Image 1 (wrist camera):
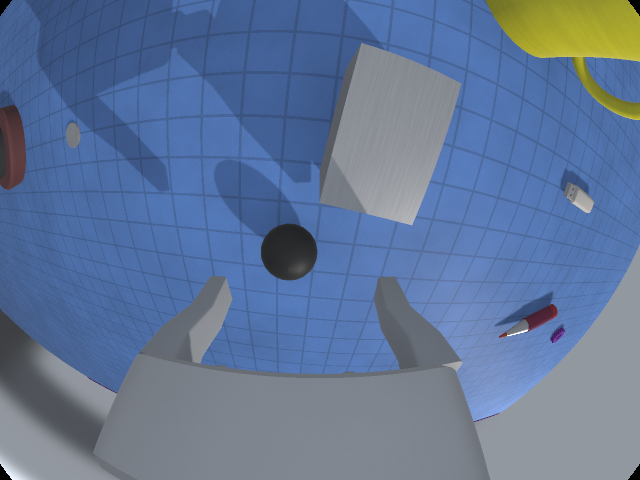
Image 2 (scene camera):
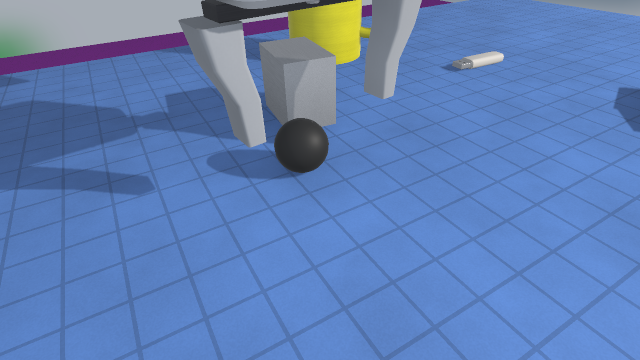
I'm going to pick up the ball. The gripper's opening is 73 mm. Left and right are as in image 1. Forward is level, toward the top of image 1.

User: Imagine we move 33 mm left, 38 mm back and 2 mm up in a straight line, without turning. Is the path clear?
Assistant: Yes
